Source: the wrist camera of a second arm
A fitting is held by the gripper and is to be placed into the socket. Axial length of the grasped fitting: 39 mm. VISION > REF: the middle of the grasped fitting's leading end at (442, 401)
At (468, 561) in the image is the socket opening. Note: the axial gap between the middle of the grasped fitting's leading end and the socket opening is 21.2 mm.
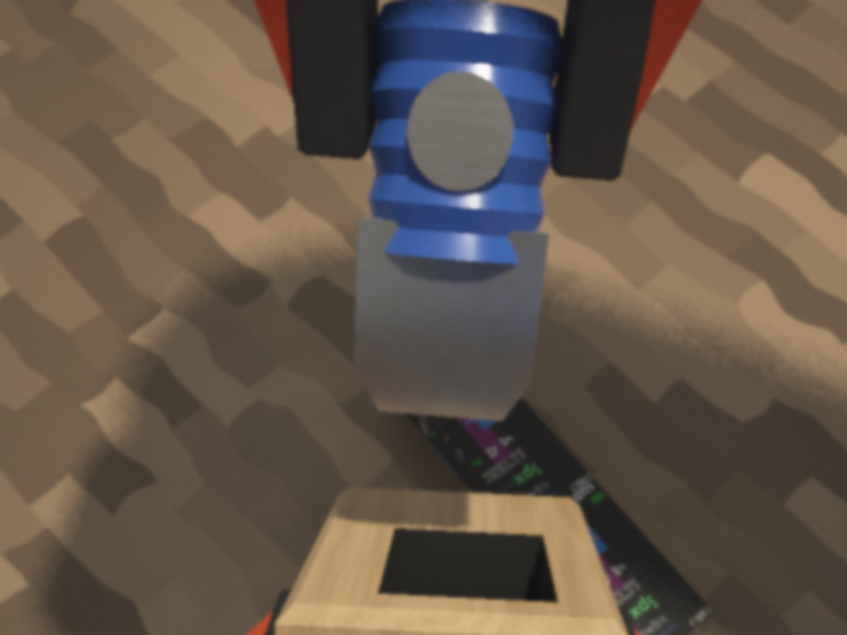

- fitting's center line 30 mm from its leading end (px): (463, 123)
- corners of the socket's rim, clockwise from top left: (394, 527), (543, 535), (558, 603), (377, 594)
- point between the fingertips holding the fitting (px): (461, 144)
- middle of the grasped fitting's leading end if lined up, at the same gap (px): (477, 403)
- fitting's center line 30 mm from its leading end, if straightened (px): (453, 124)
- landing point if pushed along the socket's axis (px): (436, 559)
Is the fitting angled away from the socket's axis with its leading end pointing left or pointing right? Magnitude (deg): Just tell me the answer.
left, 2.1°
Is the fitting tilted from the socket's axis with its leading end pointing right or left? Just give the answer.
left
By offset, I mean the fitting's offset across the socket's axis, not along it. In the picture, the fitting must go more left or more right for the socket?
More right
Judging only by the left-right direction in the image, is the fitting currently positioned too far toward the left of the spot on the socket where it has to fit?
Yes
